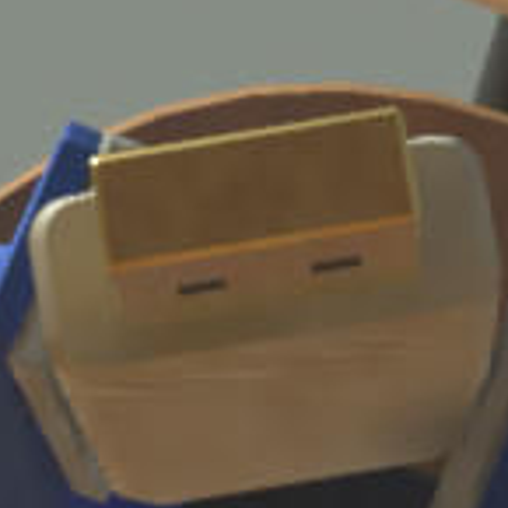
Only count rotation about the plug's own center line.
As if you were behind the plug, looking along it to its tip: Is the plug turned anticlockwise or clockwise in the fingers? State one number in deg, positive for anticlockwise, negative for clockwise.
-32

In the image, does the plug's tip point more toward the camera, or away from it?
toward

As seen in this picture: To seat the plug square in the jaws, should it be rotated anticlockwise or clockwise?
clockwise

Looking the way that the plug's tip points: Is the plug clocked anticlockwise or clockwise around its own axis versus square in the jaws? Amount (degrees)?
32° clockwise
